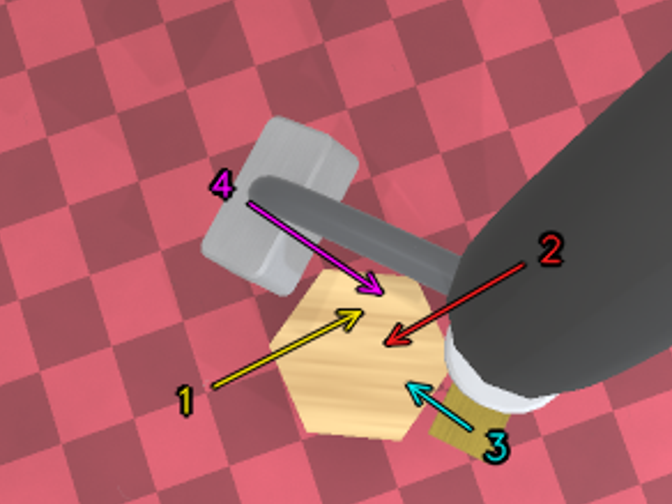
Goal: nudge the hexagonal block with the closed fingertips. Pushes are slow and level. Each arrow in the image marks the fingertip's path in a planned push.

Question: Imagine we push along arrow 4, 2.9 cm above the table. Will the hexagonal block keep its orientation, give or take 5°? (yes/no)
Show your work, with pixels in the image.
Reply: The push goes from (249, 203) to (379, 292).
In the image, it goes mostly right.
The center of mass is at (364, 355).
The push's line passes above the center of mass.
Pushing right, above the center of mass, turns it clockwise.
Answer: no
